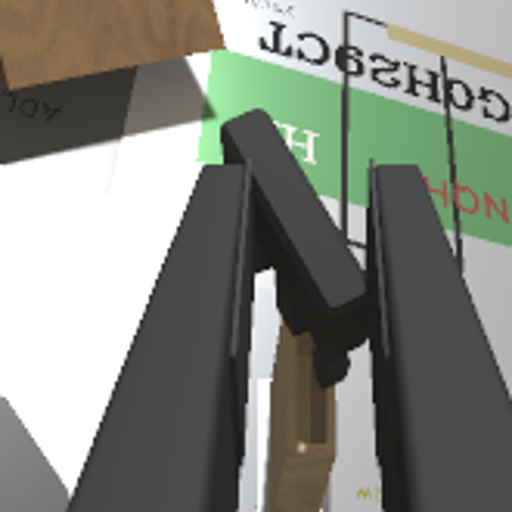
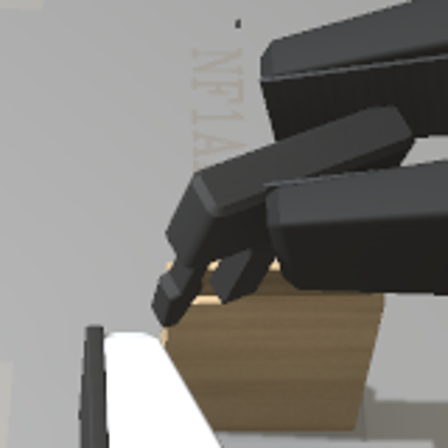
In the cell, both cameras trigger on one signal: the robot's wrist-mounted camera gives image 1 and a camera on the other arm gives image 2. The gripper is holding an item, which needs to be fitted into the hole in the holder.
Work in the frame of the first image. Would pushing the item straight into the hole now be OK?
Not yet. Tilt the item's tail end 4.5° right and 11.8° to the far side, pivoting on its leading end. Turn it 27.6° clockwise, as seen from its tail end. Move the item 3.5 mm right and 6.2 mm to the near side. Then push it straight in.
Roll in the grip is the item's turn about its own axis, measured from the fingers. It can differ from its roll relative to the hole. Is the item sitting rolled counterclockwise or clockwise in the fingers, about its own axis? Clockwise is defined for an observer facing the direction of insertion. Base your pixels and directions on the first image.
counterclockwise
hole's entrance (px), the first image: [311, 361]
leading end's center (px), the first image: [296, 318]
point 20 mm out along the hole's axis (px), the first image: [327, 287]
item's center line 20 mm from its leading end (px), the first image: [295, 263]
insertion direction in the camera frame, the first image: [-0.11, 0.65, 0.75]
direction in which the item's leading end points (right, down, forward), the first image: [0.00, 0.50, 0.87]
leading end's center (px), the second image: [231, 288]
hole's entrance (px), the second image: [275, 281]
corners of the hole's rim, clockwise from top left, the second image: [176, 268], [372, 268], [375, 295], [177, 295]
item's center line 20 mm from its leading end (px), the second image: [270, 220]
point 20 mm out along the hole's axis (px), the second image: [288, 198]
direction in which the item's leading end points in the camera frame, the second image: [-0.15, 0.43, 0.89]
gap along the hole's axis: 1.9 mm
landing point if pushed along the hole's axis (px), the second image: [230, 295]
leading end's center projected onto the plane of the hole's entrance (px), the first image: [295, 325]
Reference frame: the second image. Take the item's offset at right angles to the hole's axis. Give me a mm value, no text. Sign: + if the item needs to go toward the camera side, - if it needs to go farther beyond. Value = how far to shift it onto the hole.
-3.5
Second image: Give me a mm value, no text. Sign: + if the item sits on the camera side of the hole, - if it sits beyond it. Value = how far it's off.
3.5
